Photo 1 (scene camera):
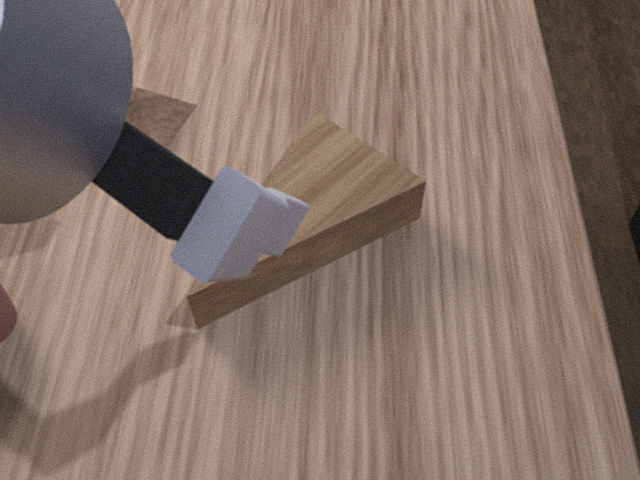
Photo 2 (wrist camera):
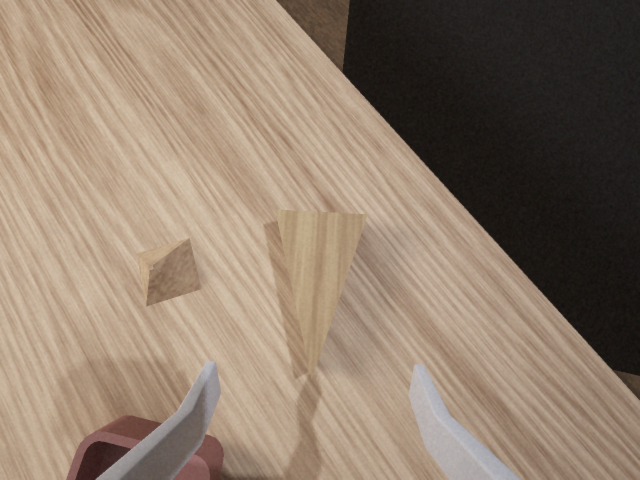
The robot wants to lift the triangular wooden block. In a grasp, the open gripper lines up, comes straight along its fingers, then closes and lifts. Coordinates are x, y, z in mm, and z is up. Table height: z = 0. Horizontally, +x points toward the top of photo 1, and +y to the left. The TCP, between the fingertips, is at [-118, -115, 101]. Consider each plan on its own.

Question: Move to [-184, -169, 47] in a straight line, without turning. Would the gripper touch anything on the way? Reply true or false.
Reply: false

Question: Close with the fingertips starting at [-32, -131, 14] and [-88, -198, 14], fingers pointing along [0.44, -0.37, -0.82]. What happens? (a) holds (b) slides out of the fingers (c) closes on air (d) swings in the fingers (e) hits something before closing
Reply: a

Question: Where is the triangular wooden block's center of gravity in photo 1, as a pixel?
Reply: [314, 209]

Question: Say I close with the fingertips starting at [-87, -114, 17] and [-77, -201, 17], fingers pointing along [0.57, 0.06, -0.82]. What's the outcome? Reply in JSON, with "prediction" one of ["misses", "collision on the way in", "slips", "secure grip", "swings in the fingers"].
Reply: {"prediction": "collision on the way in"}

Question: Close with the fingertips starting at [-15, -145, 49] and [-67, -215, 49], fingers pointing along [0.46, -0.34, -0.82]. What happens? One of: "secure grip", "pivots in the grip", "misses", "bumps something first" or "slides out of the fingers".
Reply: misses

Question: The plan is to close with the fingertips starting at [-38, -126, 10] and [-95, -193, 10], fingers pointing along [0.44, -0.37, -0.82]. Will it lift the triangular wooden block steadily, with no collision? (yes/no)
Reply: yes

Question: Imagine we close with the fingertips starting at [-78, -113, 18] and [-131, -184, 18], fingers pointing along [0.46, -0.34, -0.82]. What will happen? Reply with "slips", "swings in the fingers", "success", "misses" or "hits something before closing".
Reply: success

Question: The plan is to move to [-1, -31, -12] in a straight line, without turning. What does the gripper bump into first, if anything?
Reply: The table

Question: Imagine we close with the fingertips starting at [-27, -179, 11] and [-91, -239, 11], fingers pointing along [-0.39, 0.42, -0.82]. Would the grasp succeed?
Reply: No.

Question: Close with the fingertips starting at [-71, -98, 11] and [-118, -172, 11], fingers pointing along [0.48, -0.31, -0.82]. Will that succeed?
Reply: Yes
